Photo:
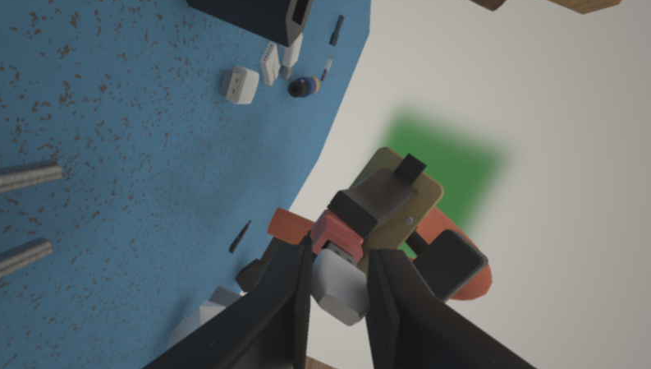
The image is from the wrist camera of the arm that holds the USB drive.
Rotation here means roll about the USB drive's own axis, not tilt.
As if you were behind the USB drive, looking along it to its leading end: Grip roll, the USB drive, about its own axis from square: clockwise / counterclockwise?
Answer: clockwise
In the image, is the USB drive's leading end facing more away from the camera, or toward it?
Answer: away
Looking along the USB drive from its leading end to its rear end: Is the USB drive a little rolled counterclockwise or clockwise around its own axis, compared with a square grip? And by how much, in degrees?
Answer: counterclockwise, 32°
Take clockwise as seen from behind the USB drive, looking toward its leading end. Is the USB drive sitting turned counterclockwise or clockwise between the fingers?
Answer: clockwise
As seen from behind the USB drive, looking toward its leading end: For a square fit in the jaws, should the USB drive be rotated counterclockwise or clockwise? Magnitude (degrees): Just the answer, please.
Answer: counterclockwise, 32°
